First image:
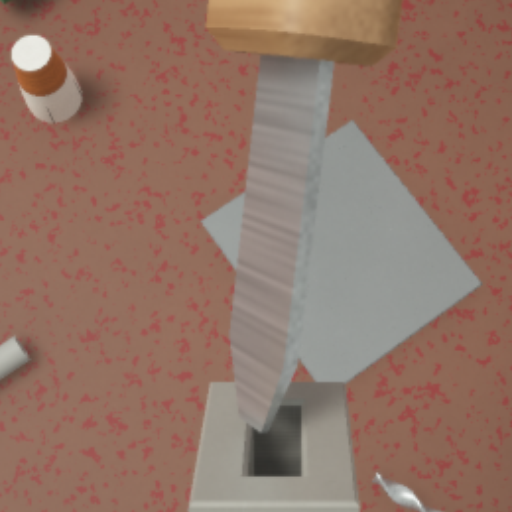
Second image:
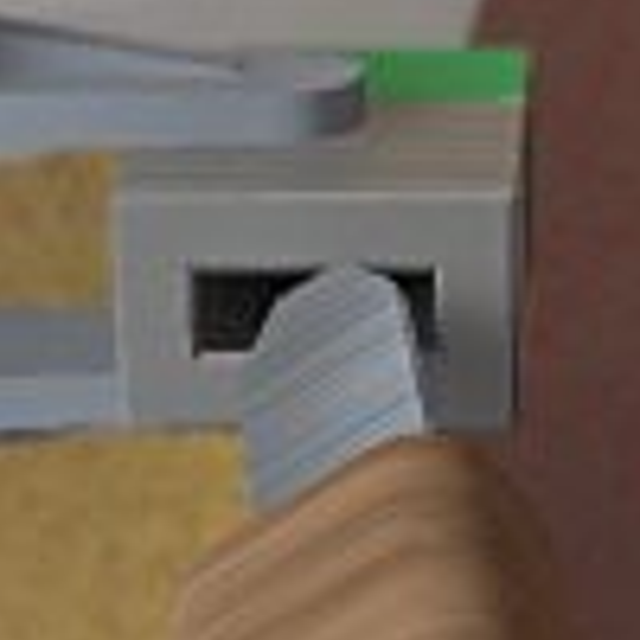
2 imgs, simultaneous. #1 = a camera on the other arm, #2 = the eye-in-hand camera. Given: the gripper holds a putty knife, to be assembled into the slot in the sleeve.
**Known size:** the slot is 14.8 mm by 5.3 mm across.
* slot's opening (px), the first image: (276, 434)
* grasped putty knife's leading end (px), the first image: (253, 424)
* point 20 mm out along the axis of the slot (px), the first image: (275, 251)
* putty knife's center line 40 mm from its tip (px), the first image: (298, 34)
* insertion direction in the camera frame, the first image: [0.00, 0.96, 0.28]
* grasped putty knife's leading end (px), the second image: (312, 285)
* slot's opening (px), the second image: (316, 314)
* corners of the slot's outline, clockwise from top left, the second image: (196, 275), (433, 273), (435, 354), (199, 355)
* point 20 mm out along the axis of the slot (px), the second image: (286, 424)
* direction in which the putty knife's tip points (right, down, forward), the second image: [-0.18, -0.40, 0.90]
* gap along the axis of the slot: 1.2 mm
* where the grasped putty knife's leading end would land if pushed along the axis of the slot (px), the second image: (313, 279)
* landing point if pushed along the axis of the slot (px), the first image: (253, 434)
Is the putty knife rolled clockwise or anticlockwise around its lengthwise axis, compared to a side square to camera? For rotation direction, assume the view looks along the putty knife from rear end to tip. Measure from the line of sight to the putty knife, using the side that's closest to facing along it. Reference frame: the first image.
anticlockwise
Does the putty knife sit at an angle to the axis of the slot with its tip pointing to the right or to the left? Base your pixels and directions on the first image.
left
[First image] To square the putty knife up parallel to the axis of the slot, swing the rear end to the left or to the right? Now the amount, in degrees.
left, 7°
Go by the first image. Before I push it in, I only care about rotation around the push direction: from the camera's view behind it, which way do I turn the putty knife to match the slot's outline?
Clockwise
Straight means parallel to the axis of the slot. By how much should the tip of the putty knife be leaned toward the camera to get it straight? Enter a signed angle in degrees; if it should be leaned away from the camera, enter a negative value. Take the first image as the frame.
-9°
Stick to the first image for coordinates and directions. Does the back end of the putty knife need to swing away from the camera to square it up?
No
